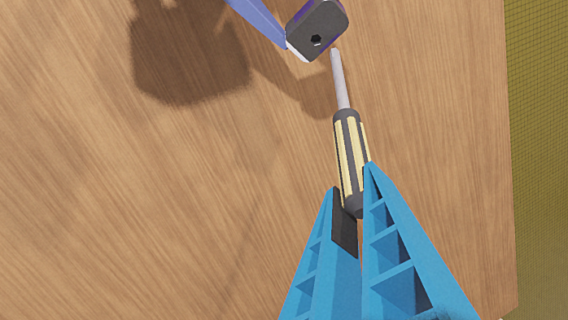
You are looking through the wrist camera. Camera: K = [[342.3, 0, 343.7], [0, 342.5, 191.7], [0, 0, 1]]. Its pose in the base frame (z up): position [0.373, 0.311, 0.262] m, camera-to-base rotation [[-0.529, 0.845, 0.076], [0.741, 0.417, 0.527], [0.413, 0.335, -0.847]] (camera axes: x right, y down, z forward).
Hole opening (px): (316, 39)
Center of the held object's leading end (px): (334, 51)
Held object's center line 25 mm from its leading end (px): (338, 75)
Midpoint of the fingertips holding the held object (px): (358, 186)
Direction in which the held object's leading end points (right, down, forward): [-0.11, -0.76, 0.64]
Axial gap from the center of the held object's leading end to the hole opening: 8 mm
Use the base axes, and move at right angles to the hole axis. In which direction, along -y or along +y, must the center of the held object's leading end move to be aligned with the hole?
-y
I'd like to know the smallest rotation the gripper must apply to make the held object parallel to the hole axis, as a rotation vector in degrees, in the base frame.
[-1, -2, 1]
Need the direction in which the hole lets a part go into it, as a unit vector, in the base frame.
[-0.51, -0.09, -0.86]
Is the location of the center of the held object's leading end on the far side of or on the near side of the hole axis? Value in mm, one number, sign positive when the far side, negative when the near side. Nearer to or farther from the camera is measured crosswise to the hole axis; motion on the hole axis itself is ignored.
5
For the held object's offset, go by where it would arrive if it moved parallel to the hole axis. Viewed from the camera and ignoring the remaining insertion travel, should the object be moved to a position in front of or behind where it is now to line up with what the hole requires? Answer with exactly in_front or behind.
in_front
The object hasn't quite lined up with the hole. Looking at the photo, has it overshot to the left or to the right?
It has overshot to the right.
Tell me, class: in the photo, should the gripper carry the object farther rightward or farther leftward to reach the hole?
It should carry it farther leftward.
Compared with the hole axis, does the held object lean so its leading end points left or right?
Right
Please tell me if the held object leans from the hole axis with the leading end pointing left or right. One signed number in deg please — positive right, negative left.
2.5
